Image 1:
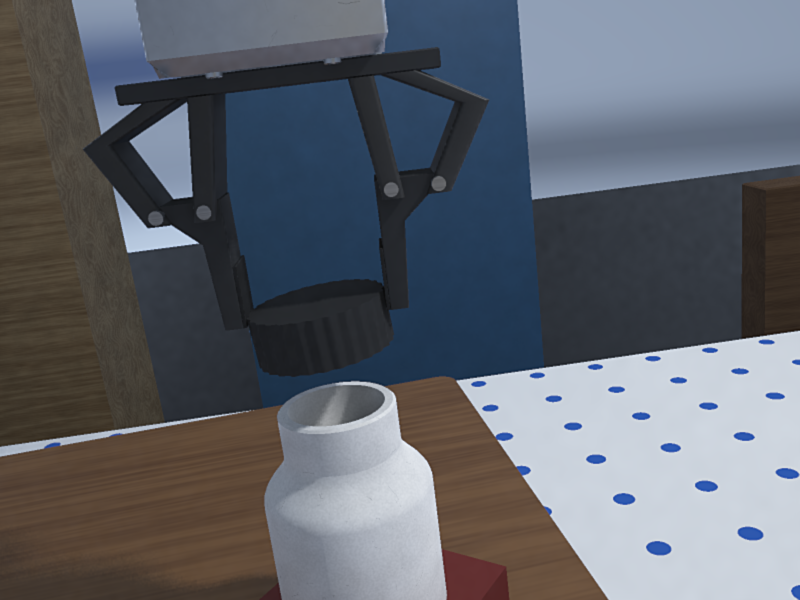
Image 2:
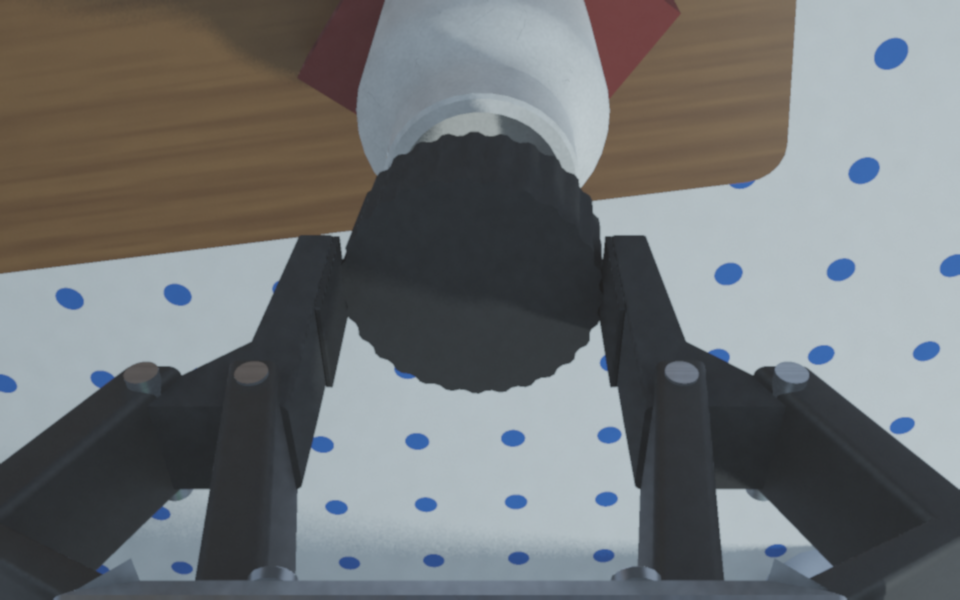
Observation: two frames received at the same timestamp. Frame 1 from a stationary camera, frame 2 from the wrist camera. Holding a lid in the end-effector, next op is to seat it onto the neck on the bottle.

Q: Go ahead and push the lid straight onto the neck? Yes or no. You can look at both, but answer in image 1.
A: No. Tilt the lid's rear end 5° to the right, pivoting on its leading end. Then push it straight on.
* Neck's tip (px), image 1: (336, 404)
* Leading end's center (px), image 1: (327, 348)
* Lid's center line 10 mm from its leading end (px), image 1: (320, 321)
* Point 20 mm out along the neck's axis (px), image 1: (328, 351)
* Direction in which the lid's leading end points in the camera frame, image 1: [0.19, 0.95, 0.26]
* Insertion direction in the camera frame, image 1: [0.12, 0.96, 0.27]
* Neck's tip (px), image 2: (481, 187)
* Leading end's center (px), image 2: (479, 242)
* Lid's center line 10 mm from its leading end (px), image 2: (474, 271)
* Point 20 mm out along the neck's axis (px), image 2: (480, 238)
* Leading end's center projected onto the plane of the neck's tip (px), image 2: (480, 188)
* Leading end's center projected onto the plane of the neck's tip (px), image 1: (335, 404)

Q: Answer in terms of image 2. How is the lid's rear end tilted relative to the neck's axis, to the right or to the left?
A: Left
